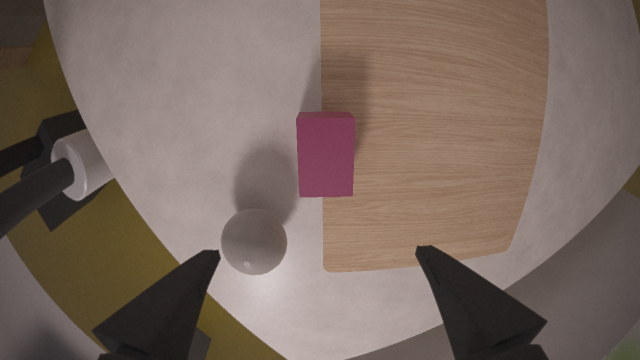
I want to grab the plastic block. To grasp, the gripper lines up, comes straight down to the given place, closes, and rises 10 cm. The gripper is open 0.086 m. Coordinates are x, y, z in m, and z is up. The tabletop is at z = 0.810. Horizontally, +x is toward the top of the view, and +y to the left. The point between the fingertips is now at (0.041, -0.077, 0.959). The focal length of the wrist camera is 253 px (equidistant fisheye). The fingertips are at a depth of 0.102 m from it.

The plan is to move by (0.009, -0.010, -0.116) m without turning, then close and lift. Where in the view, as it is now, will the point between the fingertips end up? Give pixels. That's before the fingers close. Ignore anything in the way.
(327, 154)

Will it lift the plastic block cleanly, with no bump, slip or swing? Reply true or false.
true

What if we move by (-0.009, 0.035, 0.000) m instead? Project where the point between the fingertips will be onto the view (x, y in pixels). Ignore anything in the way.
(240, 269)

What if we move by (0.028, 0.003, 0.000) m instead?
(310, 196)
